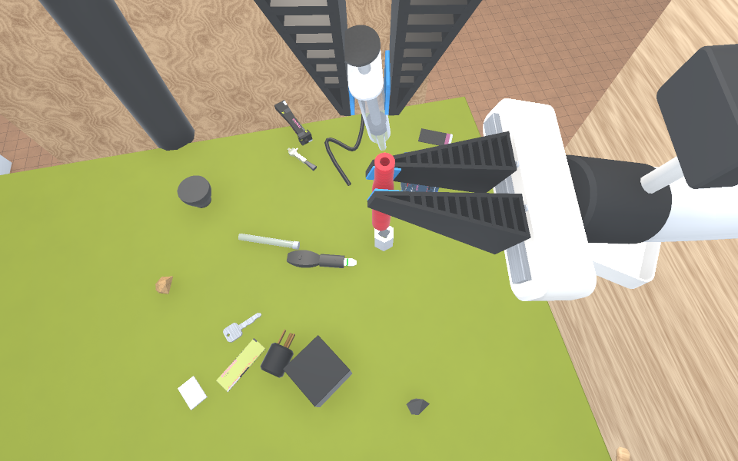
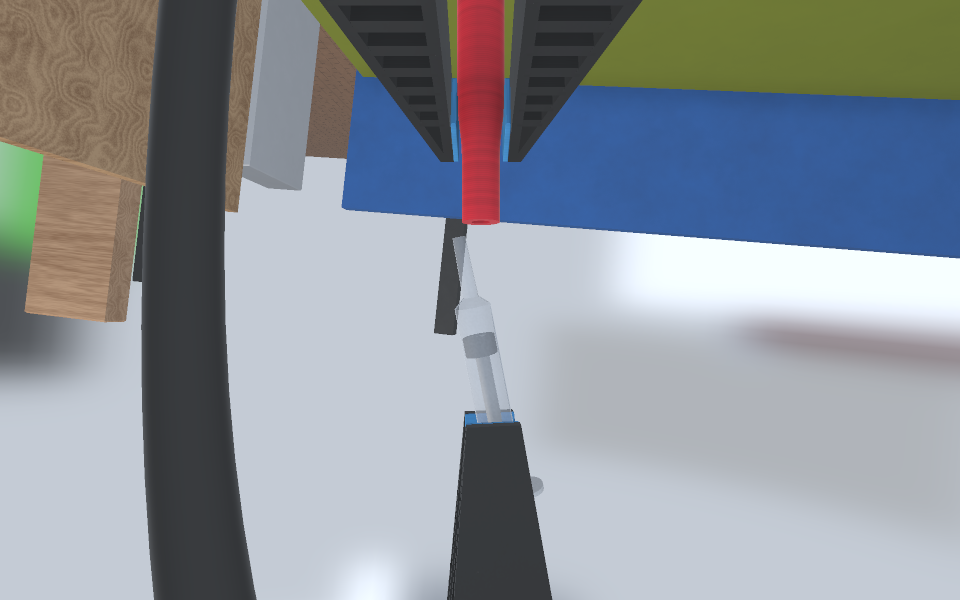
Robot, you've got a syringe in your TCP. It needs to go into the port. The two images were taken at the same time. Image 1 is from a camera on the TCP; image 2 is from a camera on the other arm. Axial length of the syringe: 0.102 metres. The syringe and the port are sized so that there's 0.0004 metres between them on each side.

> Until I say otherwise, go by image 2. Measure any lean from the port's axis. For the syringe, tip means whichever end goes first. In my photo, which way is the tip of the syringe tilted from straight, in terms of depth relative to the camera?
Toward the camera
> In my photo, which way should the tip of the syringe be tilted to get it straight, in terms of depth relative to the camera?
Away from the camera
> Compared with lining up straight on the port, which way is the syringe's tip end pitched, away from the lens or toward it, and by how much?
Toward the lens, 6.5°
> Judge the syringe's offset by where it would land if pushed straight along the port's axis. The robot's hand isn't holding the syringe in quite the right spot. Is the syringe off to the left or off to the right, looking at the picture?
It's off to the left.
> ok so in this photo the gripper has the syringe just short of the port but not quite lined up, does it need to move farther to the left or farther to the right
farther to the right
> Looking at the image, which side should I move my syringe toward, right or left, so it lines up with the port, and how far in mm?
Right, 7.0 mm
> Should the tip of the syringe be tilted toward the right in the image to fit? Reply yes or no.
yes
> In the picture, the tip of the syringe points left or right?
left
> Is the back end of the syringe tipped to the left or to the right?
right
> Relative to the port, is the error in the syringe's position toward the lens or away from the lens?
Away from the lens
